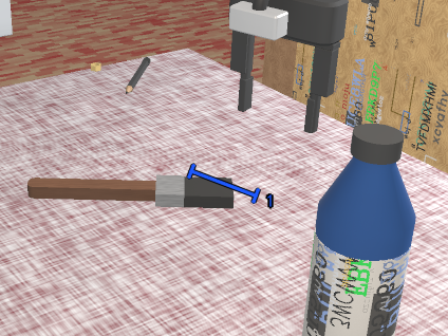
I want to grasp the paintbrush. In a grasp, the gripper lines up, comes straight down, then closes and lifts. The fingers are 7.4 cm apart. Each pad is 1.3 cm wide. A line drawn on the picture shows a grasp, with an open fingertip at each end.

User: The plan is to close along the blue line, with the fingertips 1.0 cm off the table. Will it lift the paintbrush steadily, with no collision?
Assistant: No
